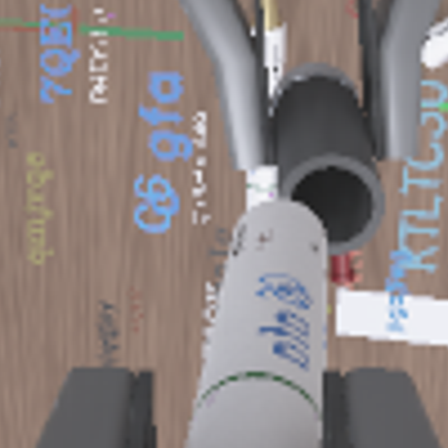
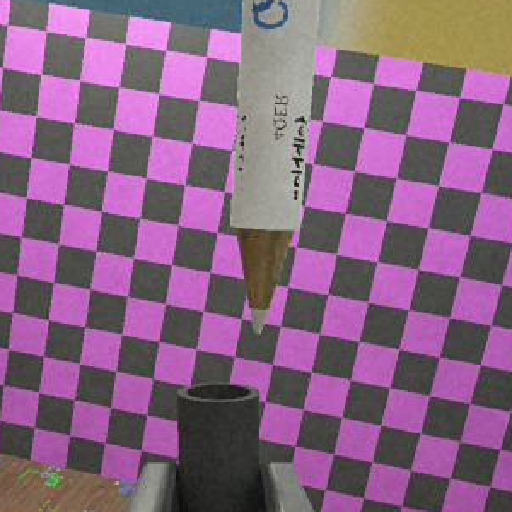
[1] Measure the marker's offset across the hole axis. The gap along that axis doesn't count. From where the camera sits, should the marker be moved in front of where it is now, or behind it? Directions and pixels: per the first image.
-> behind
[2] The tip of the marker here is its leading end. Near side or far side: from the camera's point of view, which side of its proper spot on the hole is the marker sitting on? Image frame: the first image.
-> Near side
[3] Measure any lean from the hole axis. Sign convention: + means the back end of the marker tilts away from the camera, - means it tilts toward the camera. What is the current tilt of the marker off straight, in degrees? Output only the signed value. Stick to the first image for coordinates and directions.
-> -7
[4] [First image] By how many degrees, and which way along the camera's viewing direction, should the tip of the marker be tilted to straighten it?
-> 7° toward the camera
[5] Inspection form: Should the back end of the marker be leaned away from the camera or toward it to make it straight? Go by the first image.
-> The back end should be leaned 7° away from the camera.
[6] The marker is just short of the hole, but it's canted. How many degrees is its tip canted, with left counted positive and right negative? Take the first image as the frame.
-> -3°
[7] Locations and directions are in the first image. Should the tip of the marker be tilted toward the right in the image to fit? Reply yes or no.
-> no
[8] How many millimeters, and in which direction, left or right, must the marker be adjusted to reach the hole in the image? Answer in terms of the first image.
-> 7.0 mm, right
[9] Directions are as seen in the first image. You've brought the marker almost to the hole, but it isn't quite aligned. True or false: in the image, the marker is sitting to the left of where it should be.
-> True
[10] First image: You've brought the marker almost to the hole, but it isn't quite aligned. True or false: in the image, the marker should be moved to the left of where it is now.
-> False
